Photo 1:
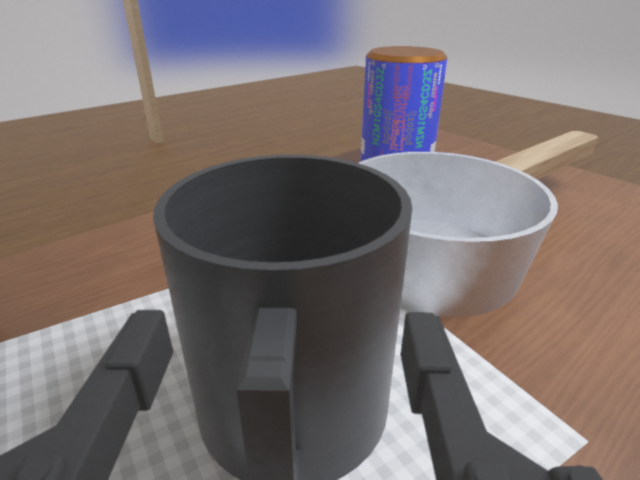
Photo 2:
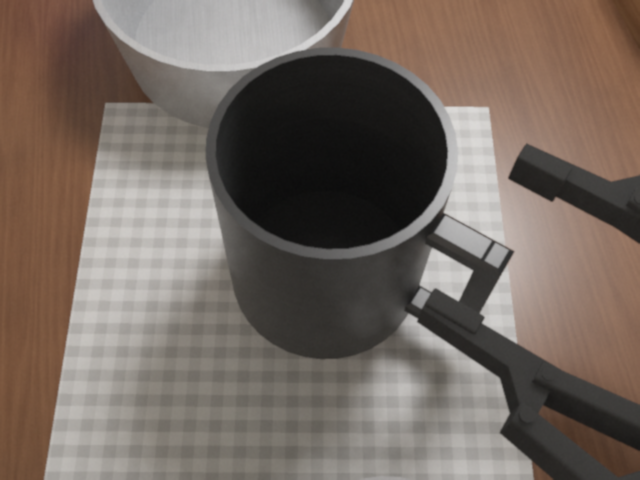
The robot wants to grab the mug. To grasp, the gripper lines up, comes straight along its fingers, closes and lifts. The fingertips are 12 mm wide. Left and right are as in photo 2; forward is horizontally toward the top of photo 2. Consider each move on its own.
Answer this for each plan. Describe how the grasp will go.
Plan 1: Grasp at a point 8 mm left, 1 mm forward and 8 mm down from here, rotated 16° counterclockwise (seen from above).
It's held firmly, and lifts cleanly.
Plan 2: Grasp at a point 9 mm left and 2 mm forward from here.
It's held firmly, and lifts cleanly.
